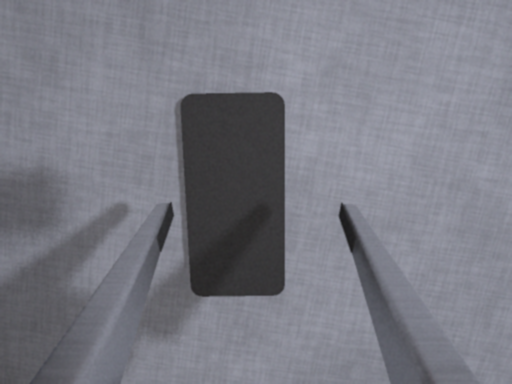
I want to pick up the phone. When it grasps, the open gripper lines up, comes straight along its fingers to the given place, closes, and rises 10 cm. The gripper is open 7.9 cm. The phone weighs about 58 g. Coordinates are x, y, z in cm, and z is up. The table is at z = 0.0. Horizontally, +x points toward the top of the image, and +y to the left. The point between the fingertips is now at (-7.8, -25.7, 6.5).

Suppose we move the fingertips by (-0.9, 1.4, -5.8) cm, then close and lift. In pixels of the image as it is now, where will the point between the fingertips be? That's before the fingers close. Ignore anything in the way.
(235, 201)

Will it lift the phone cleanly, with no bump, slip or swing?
Yes.

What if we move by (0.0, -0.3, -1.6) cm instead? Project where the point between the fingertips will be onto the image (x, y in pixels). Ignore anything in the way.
(262, 202)

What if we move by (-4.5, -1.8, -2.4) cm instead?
(288, 275)

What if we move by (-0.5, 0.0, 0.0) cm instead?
(256, 219)
